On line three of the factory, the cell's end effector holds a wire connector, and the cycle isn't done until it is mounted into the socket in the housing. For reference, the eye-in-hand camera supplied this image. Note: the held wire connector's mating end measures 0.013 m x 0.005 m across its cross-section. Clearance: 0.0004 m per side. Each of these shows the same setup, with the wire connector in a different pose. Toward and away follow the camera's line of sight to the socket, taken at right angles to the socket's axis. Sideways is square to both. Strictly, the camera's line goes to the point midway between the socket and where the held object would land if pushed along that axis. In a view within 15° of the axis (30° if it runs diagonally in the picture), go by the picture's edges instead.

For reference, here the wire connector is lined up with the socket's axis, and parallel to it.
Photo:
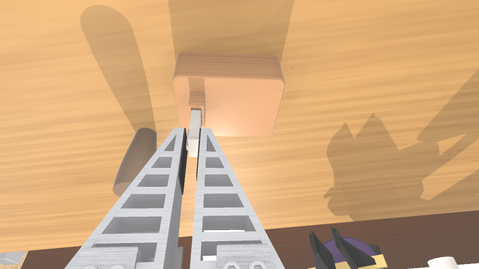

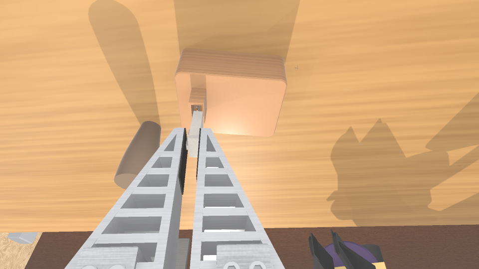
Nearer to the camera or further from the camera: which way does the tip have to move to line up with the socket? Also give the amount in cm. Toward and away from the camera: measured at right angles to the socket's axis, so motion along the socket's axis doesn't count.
nearer, 0.11 cm
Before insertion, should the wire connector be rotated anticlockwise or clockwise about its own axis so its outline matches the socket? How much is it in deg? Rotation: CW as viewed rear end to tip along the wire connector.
0°
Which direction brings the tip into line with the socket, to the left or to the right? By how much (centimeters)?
left, 0.16 cm
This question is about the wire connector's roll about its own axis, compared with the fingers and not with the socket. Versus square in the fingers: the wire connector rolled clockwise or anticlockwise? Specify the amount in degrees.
0°
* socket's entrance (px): (196, 113)
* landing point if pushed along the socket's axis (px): (199, 115)
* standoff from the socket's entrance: 0.30 cm

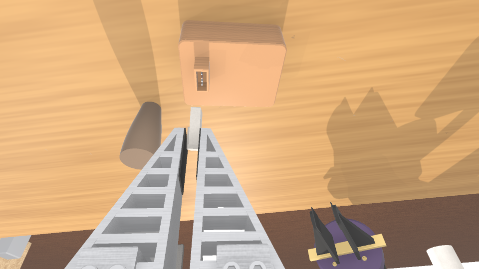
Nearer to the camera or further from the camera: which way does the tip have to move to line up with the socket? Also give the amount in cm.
nearer, 0.13 cm
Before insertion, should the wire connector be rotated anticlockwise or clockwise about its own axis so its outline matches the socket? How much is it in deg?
0°
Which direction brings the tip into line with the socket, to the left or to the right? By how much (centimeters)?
right, 0.13 cm
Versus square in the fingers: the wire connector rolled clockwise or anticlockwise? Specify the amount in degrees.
anticlockwise, 1°
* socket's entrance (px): (201, 81)
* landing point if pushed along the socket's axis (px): (199, 82)
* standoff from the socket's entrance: 2.23 cm

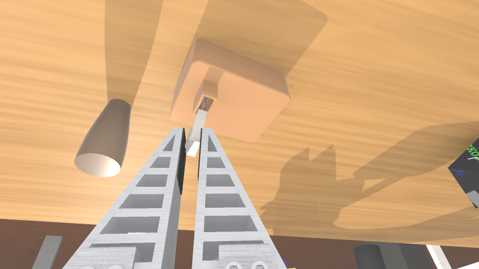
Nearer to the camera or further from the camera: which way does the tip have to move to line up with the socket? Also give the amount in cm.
nearer, 0.47 cm
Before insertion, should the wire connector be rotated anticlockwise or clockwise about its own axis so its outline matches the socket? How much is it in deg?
clockwise, 9°
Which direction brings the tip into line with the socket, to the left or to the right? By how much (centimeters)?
right, 0.18 cm
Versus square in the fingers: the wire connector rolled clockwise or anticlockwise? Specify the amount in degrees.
clockwise, 14°
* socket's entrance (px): (204, 107)
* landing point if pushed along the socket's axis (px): (201, 112)
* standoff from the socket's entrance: 0.34 cm

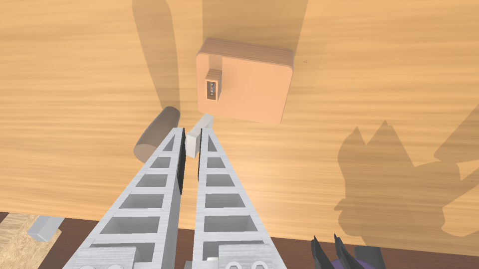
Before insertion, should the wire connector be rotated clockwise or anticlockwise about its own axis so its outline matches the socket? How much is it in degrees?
anticlockwise, 4°
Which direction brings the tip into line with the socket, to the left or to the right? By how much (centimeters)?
left, 0.53 cm
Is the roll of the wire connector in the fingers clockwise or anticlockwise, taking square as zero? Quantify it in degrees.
clockwise, 6°
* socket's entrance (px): (211, 90)
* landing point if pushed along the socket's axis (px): (219, 93)
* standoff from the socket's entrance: 2.91 cm

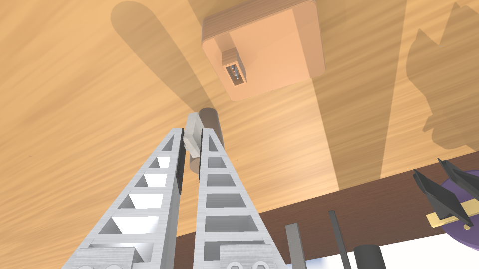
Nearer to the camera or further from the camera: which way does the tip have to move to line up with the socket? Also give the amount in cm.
nearer, 2.04 cm
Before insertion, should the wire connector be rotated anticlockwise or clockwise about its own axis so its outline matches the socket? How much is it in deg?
anticlockwise, 6°
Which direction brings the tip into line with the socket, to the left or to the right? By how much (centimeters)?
right, 2.11 cm
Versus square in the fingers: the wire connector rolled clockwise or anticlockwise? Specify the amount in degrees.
anticlockwise, 19°
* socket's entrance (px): (235, 75)
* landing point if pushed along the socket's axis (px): (197, 102)
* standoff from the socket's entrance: 1.50 cm

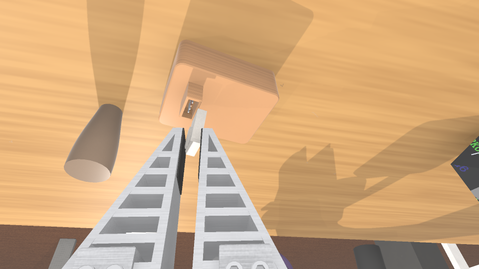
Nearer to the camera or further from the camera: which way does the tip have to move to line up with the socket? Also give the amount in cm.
nearer, 0.30 cm
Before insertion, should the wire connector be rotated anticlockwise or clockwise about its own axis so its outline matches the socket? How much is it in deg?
clockwise, 2°
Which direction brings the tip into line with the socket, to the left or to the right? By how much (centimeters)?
left, 0.53 cm
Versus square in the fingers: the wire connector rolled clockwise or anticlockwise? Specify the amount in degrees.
clockwise, 17°
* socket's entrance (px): (190, 109)
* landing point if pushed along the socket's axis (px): (199, 114)
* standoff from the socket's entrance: 0.13 cm

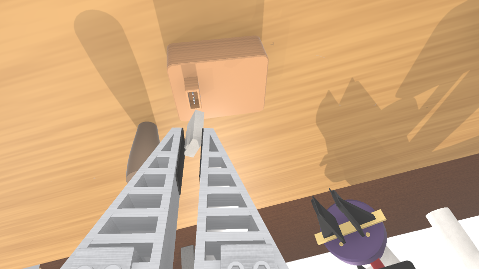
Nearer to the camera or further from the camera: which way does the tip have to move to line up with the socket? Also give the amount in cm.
further, 0.45 cm
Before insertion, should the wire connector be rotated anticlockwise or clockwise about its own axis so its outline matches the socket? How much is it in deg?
anticlockwise, 28°
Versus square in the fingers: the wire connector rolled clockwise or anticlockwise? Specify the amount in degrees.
clockwise, 23°
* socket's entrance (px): (193, 100)
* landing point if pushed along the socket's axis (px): (193, 94)
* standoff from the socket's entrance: 1.95 cm
